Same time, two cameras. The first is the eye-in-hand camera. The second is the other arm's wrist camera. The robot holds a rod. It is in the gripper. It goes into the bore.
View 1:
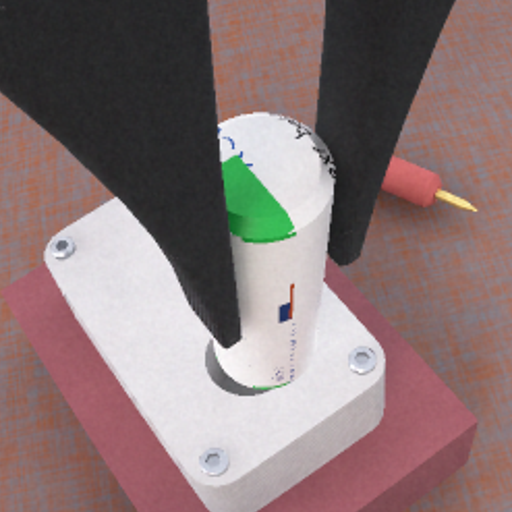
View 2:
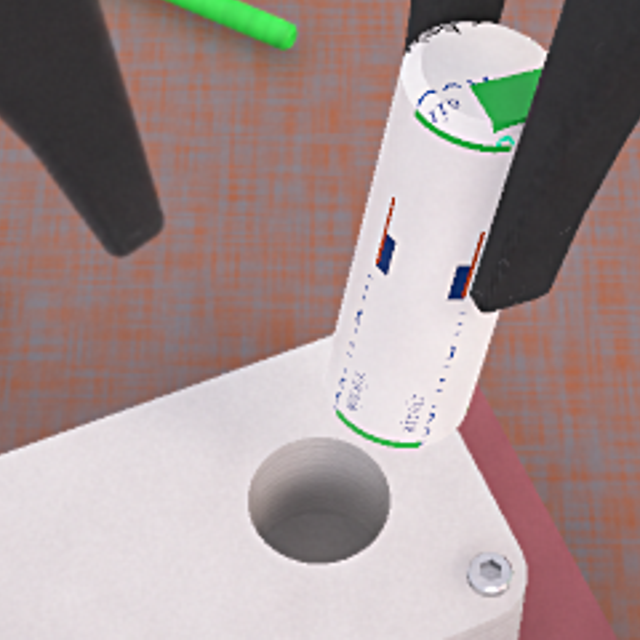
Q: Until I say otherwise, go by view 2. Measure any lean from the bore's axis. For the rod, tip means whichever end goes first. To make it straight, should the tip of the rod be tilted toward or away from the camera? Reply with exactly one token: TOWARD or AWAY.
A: AWAY
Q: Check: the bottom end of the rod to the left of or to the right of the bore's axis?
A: Right
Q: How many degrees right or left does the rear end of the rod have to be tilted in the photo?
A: 8° left.
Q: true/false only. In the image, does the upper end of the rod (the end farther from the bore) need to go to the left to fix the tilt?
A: true
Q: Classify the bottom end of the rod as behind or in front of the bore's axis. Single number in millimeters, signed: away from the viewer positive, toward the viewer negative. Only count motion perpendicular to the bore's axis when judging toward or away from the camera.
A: 4.0
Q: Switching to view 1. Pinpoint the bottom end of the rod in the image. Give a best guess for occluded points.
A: (265, 344)
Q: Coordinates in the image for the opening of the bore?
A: (249, 355)
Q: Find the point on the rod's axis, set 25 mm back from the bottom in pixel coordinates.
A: (263, 287)
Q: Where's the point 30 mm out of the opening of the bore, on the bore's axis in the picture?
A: (229, 278)
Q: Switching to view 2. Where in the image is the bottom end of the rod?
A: (394, 394)
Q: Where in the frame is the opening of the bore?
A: (319, 499)
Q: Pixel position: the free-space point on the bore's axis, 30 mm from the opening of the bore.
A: (320, 377)
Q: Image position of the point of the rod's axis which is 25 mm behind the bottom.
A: (429, 273)
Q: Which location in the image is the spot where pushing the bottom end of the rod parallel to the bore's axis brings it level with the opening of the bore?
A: (390, 474)
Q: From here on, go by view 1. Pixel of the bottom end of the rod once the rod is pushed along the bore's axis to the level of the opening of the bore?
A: (275, 390)
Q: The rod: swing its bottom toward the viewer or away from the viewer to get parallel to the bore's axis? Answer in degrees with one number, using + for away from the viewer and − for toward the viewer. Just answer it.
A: -8
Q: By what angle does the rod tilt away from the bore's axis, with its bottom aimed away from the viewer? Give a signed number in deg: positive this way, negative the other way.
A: 8
